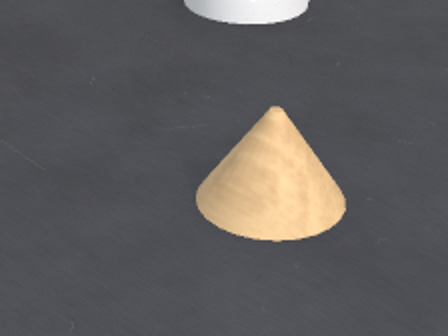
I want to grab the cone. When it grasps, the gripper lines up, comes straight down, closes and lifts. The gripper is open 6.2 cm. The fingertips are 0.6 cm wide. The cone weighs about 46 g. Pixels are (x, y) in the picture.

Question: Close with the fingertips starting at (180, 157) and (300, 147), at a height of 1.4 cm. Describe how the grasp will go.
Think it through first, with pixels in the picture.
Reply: Way in: clear.
The fingers overlap it by 0.8 cm from their tips.
They meet a corner or a slope.
That's too steep for friction to hold.
Answer: It slips out as the fingers close.
